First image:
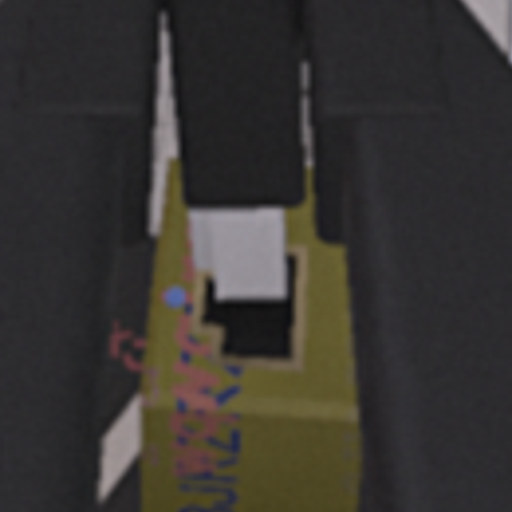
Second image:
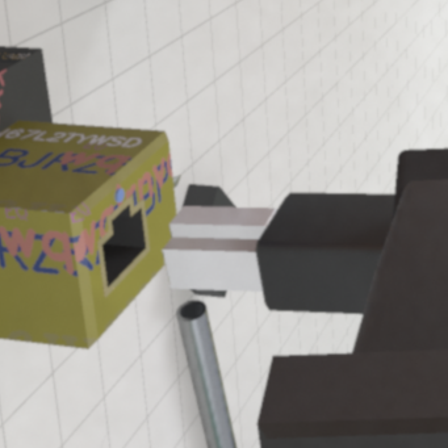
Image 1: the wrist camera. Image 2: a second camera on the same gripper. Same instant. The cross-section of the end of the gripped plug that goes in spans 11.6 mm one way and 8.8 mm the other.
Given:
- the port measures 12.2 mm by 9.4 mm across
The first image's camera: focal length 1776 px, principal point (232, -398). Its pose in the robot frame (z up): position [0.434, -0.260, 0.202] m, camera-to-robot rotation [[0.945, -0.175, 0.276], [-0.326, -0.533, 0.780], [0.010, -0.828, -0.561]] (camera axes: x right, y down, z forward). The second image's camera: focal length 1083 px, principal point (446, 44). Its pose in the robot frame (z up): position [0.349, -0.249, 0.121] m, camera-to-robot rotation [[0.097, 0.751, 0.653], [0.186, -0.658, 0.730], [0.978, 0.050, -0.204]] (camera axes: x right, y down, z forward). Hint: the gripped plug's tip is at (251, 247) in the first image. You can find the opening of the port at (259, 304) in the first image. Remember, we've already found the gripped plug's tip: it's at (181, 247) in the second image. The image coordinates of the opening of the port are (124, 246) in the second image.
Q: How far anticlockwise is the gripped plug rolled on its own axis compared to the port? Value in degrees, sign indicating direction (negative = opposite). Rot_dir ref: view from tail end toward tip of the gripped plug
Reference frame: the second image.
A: 3.8
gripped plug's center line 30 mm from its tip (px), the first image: (237, 31)
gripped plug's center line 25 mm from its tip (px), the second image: (342, 251)
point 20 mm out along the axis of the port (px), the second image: (249, 258)
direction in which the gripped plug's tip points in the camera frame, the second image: [-0.98, 0.01, 0.20]
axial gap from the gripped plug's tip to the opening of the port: 9.5 mm
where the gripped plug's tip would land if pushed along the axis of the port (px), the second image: (122, 241)
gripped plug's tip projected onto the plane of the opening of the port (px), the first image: (249, 306)
